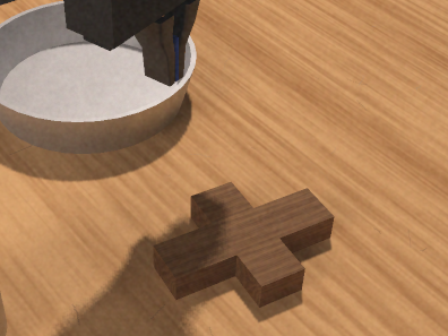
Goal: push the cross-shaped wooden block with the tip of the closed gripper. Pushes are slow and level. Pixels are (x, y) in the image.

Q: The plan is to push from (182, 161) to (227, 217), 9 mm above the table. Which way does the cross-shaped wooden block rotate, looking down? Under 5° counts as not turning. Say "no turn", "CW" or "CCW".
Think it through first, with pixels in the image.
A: In the image, it goes mostly down.
The center of mass is at (244, 241).
The push's line passes through the center of mass.
Pushing down, through the center of mass, slides it with almost no turn.
Answer: no turn
